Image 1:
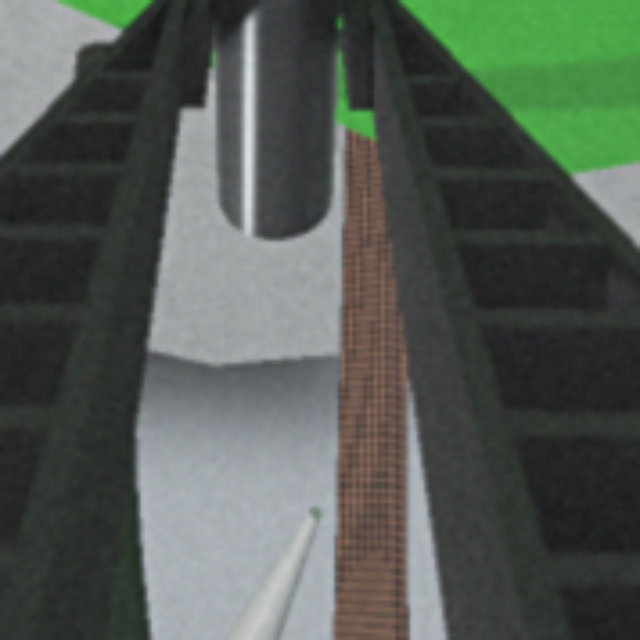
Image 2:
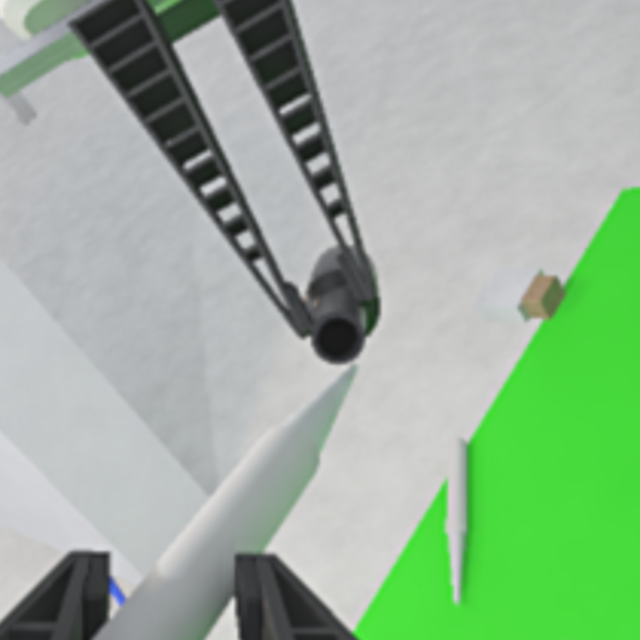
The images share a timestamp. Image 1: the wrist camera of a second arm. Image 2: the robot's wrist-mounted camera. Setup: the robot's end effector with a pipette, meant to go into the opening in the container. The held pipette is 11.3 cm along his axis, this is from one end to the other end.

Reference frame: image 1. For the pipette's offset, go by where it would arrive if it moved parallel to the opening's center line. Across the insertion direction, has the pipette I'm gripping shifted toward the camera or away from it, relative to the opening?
It has shifted toward the camera.
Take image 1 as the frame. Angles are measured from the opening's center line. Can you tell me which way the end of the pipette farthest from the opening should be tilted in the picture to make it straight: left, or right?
Right
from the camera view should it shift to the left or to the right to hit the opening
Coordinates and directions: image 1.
to the left
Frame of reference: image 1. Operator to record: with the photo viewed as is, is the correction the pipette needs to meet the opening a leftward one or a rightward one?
Leftward
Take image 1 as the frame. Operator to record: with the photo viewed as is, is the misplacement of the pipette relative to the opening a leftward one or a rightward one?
Rightward
